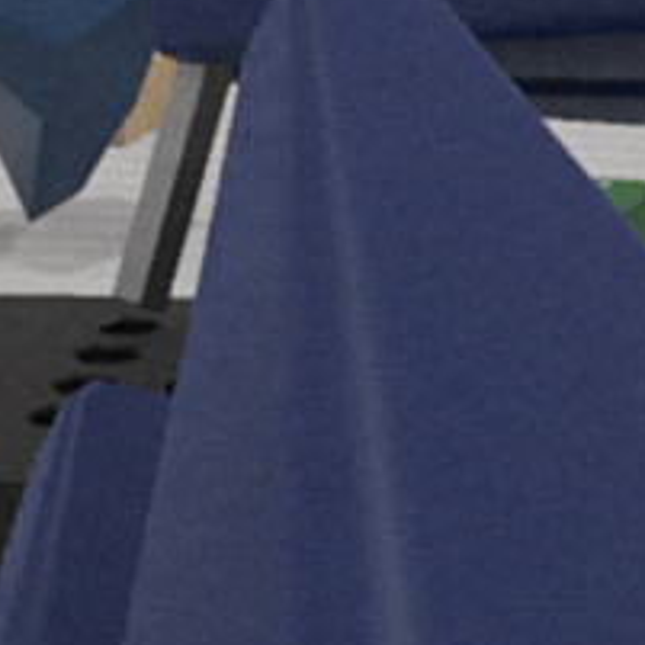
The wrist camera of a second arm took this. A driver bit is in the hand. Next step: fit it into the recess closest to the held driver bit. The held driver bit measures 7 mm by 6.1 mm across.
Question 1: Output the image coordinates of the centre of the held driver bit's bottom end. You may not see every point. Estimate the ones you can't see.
(137, 306)
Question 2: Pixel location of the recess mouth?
(130, 325)
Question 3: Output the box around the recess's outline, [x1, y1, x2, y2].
[96, 316, 163, 334]
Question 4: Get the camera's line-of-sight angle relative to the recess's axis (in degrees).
74
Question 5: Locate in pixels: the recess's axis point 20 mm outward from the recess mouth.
(123, 143)
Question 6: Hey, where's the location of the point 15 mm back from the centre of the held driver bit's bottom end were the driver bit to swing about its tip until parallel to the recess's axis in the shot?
(132, 168)
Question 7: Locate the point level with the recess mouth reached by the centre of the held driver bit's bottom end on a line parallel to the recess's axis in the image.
(138, 334)
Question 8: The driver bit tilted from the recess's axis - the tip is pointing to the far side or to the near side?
Near side
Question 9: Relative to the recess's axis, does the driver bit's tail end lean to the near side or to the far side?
Far side
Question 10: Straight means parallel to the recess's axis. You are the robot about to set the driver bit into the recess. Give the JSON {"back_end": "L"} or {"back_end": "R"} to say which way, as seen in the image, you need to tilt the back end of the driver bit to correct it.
{"back_end": "L"}
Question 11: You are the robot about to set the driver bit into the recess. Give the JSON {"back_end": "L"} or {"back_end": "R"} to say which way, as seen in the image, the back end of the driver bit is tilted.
{"back_end": "R"}
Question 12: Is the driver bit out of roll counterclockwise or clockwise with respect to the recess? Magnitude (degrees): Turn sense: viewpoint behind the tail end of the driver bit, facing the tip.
20 degrees clockwise
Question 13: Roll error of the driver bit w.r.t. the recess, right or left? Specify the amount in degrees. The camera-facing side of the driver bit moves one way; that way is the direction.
20 degrees left
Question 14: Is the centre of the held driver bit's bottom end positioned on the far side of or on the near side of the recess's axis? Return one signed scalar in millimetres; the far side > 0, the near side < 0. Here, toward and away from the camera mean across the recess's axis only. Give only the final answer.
-3
